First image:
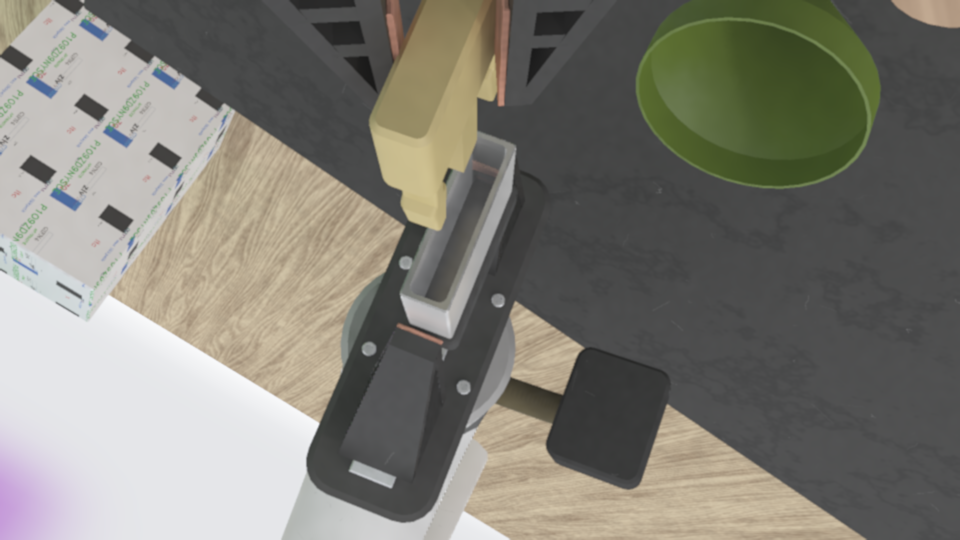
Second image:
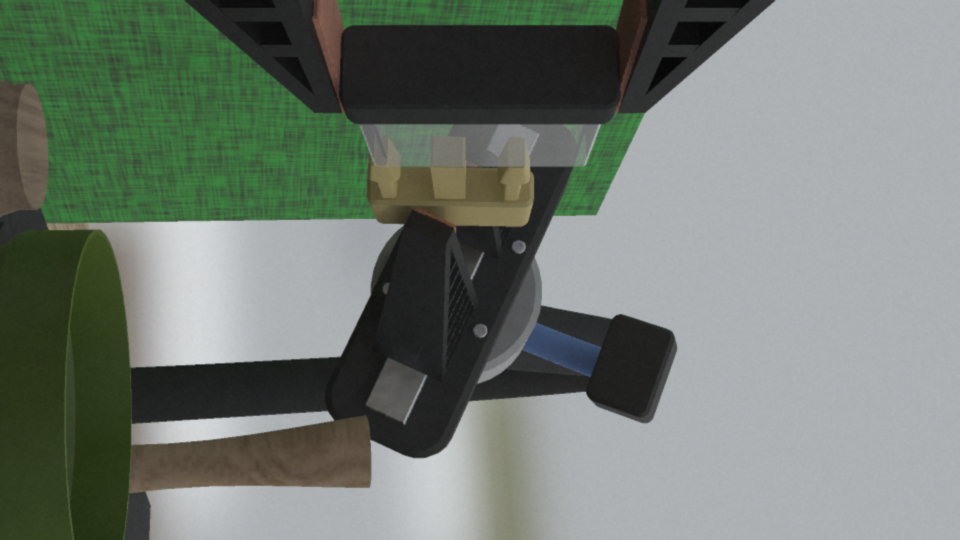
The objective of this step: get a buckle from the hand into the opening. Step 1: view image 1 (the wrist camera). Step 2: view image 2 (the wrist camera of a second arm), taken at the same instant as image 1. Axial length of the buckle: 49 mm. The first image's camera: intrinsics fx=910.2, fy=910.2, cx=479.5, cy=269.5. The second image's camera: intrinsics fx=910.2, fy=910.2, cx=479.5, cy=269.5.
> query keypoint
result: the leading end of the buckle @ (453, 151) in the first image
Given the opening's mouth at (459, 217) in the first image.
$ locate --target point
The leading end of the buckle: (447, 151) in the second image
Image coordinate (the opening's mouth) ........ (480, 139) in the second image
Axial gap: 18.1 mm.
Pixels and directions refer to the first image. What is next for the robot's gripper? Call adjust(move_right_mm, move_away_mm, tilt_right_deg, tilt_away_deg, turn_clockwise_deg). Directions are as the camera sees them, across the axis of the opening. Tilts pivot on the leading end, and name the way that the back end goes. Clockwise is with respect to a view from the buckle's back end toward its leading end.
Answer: adjust(0.3, -7.9, 0, -1, 1)

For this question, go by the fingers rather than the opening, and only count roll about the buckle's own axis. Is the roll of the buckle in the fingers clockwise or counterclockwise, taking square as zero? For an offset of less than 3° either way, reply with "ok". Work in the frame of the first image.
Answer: clockwise
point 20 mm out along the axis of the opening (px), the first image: (457, 184)
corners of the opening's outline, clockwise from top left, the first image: (473, 134), (508, 147), (443, 304), (407, 290)
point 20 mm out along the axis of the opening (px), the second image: (480, 169)
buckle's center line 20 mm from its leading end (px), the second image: (449, 177)
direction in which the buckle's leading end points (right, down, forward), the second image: [0.01, -0.19, -0.98]
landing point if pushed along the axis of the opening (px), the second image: (444, 122)
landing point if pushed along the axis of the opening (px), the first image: (455, 184)
